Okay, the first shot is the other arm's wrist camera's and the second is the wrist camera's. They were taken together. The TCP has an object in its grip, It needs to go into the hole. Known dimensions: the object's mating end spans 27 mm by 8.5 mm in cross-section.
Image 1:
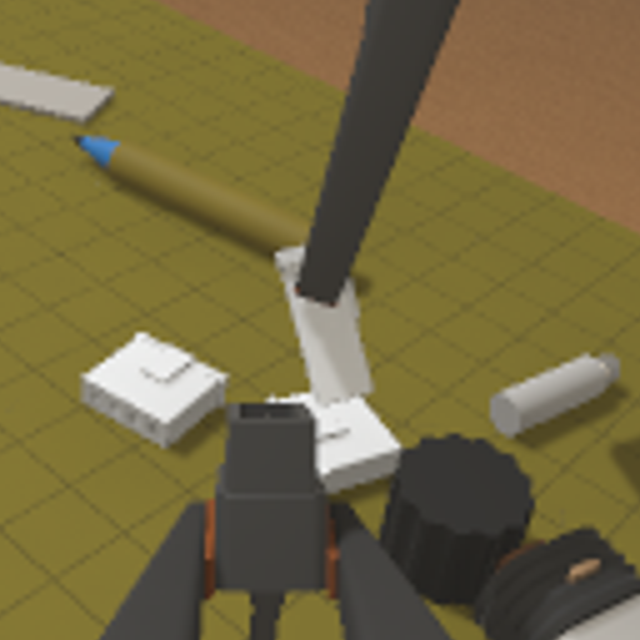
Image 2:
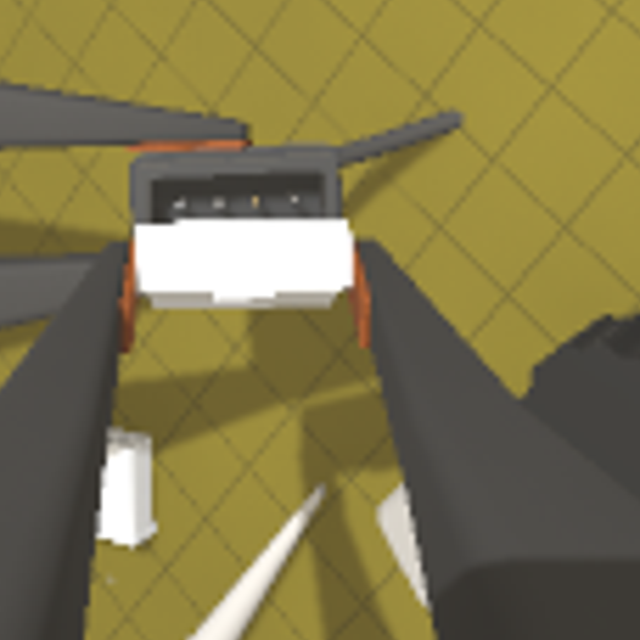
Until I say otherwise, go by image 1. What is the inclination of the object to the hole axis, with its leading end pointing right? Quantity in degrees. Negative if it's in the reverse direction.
+15

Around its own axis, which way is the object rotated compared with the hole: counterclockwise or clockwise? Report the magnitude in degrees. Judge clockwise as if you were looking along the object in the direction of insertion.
Clockwise, 2°

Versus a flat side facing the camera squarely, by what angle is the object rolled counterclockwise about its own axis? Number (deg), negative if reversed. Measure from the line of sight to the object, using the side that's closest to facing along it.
+2

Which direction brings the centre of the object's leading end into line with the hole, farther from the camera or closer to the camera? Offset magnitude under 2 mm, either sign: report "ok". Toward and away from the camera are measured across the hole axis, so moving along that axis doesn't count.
ok
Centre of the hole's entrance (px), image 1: [269, 410]
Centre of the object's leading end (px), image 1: [341, 393]
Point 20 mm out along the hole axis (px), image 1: [270, 282]
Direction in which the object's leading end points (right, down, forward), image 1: [0.26, 0.97, 0.02]
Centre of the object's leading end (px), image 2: [242, 279]
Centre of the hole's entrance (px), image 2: [237, 203]
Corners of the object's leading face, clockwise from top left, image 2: [153, 252], [330, 250], [331, 306], [152, 309]
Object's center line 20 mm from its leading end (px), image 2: [244, 259]
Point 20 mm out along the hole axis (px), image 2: [240, 213]
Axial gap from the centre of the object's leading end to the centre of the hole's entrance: 2.8 mm
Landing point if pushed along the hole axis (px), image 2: [242, 277]
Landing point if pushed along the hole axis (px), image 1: [341, 411]

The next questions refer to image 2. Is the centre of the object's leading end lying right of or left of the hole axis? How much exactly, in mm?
Right, 0.7 mm
